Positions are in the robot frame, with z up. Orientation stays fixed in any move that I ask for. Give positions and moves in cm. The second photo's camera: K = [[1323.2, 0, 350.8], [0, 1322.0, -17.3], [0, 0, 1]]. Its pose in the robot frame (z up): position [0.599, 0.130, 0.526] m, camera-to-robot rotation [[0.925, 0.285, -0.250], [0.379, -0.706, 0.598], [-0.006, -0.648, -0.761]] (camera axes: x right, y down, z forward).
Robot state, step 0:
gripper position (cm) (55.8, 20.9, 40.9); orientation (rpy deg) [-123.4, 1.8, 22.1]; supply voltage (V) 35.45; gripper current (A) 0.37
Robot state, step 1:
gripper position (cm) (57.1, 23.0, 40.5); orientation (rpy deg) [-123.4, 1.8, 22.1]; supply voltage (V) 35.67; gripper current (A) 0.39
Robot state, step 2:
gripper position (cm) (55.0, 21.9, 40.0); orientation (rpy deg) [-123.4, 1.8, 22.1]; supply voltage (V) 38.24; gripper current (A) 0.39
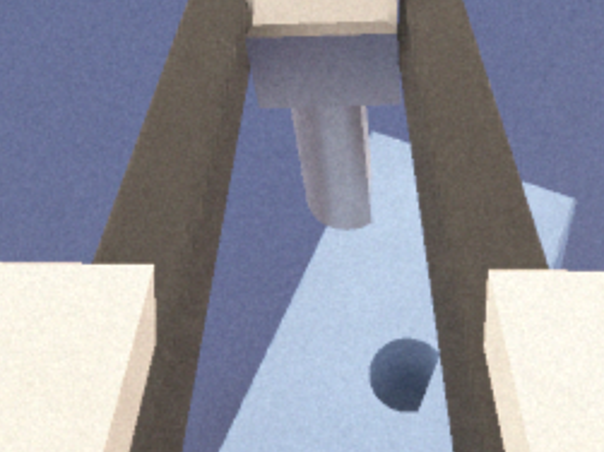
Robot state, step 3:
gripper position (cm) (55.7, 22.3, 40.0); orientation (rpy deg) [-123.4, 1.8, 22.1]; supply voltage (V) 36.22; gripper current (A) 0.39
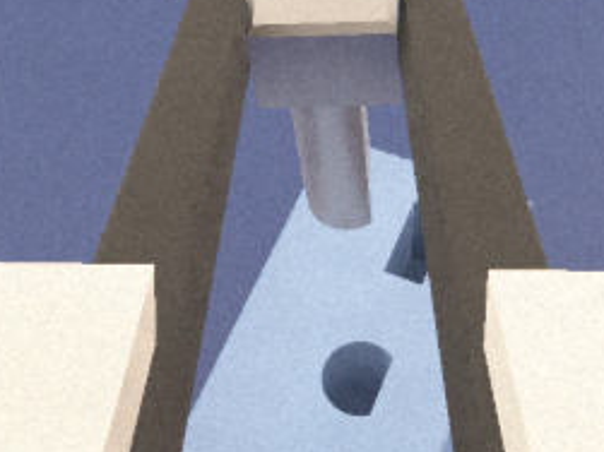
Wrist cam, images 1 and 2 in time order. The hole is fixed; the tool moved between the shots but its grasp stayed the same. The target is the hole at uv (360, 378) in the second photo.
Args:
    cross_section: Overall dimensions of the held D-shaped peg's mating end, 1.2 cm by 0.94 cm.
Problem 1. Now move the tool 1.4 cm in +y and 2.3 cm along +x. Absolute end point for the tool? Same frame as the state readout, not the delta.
(58.0, 23.7, 40.0)
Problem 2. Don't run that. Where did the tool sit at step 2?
(55.0, 21.9, 40.0)
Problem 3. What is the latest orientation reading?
[-123.4, 1.8, 22.1]
